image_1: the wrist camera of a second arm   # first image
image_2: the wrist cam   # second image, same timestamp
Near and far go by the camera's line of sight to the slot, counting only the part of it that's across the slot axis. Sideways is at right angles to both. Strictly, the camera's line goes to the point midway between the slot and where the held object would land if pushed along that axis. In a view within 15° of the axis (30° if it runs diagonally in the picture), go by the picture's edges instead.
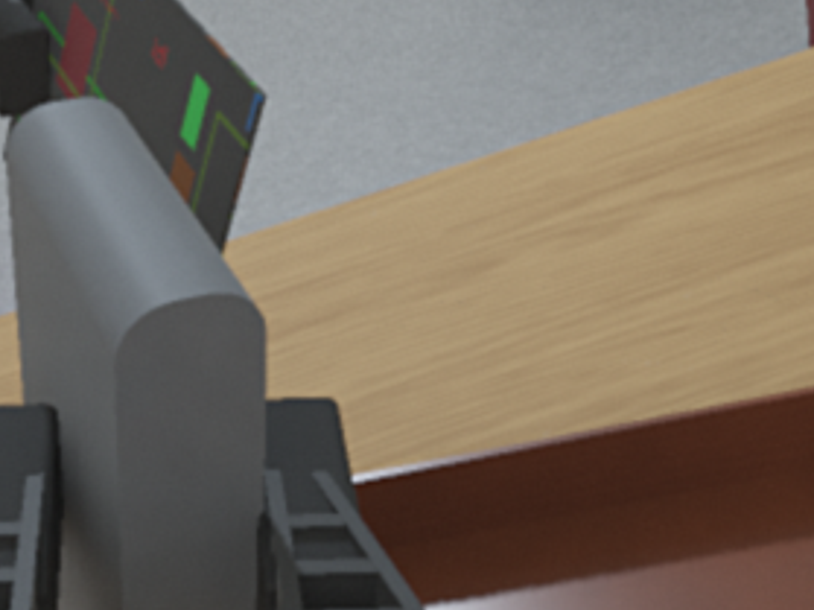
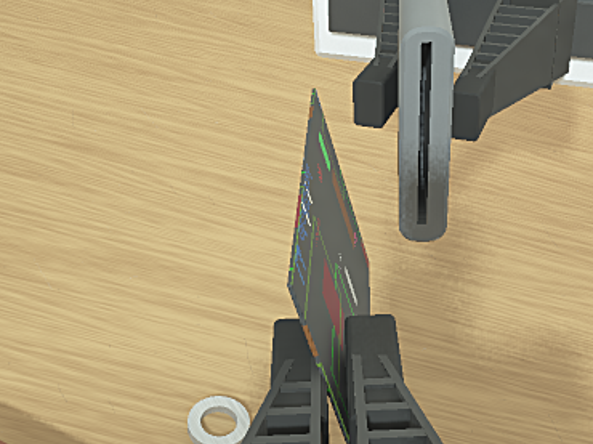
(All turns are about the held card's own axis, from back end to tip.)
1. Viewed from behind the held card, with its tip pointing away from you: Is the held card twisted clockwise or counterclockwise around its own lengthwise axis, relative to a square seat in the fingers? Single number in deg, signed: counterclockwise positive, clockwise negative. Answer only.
14
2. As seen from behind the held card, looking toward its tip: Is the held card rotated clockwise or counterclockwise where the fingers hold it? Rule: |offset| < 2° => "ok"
Counterclockwise
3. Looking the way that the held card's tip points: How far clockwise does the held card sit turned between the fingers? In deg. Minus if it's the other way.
-14
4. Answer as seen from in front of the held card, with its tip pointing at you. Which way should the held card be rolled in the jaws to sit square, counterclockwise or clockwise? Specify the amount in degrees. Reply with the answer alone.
Counterclockwise, 14°
